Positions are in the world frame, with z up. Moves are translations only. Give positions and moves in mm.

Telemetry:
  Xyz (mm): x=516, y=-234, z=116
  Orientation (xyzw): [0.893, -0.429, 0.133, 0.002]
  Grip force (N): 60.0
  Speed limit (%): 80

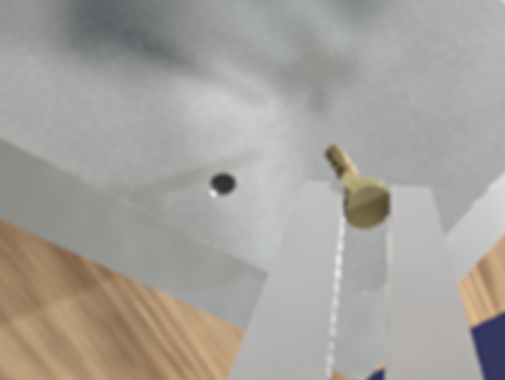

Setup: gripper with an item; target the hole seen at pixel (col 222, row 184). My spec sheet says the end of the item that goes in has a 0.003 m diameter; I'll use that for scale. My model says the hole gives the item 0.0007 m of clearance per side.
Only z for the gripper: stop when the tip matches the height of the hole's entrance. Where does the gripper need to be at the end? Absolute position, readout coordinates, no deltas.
x=516, y=-234, z=109
